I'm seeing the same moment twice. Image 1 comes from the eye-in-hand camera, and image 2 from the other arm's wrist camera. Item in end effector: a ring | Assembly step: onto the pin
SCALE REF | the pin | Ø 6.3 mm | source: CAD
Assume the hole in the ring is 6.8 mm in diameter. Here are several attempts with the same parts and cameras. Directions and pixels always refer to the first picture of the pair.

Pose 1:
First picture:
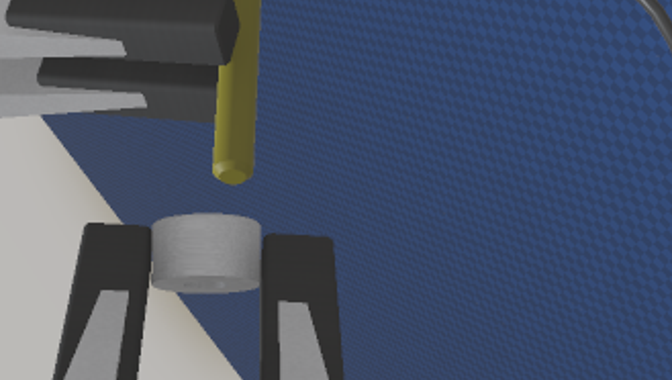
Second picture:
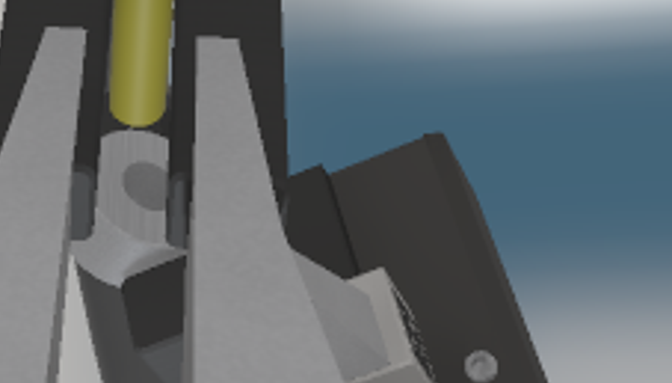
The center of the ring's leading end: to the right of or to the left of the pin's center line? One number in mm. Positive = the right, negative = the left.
-4
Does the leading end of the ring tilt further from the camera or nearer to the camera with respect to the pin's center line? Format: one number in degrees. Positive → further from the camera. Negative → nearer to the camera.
-18.5
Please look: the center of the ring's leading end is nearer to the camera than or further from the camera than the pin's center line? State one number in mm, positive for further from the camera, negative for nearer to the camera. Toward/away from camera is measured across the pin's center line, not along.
-1
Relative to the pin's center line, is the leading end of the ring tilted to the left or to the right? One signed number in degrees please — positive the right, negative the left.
-3.5
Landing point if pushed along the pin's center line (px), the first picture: (209, 171)

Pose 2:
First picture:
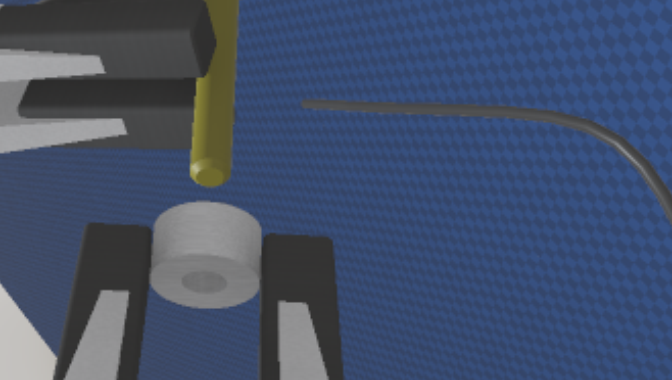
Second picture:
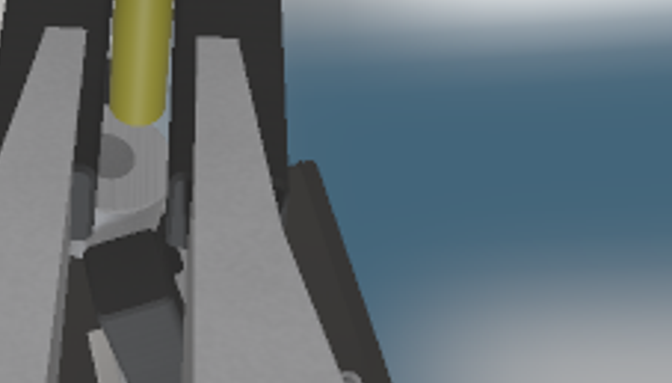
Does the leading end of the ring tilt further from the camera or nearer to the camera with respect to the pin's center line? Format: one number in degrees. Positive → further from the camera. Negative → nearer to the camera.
-9.1
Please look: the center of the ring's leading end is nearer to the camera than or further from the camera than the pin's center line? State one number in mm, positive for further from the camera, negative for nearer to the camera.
3
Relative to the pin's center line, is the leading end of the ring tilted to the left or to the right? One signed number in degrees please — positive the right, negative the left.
0.2
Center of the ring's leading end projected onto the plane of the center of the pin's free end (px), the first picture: (210, 192)

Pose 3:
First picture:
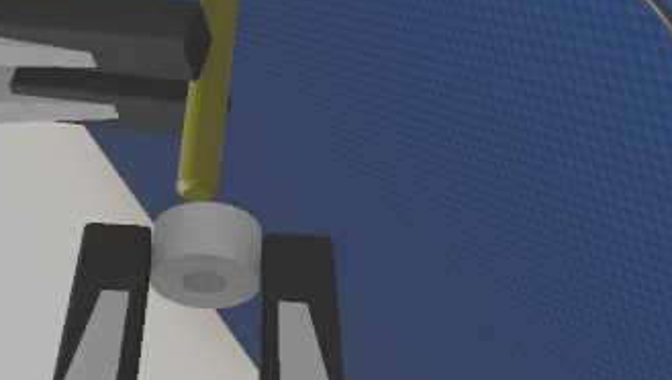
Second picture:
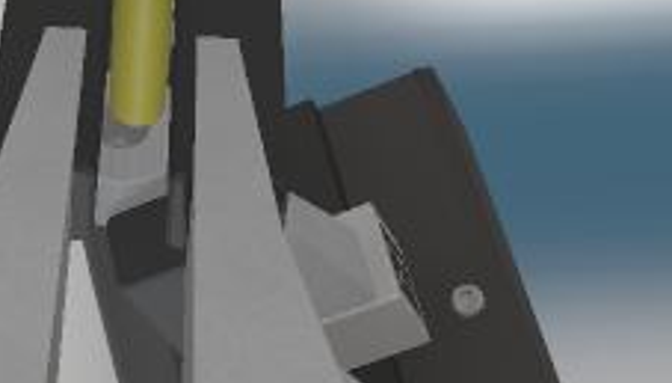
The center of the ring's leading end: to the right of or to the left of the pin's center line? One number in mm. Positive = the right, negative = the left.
2
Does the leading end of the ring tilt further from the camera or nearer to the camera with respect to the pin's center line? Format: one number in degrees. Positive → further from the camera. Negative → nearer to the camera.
2.0
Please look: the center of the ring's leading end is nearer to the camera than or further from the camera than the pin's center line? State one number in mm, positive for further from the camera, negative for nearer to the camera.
1
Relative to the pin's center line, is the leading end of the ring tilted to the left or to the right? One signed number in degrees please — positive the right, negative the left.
-2.2
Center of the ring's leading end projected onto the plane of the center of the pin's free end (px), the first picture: (210, 200)
